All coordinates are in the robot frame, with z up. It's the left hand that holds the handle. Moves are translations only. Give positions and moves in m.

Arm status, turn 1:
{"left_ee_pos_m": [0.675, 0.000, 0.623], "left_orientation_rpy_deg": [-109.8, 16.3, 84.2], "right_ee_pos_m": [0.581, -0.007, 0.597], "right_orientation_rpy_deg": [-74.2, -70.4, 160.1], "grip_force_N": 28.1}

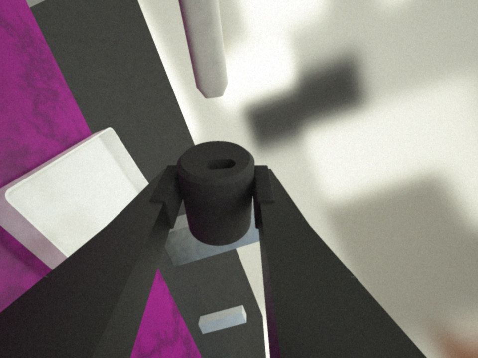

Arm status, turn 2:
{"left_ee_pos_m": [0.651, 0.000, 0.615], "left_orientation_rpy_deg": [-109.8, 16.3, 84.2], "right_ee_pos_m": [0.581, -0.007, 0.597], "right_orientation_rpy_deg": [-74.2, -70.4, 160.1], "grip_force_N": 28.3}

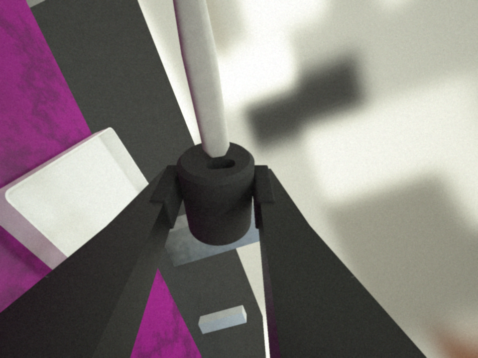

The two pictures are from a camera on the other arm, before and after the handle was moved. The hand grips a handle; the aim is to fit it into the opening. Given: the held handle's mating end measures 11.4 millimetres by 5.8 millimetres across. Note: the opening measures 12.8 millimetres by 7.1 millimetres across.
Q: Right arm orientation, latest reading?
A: [-74.2, -70.4, 160.1]
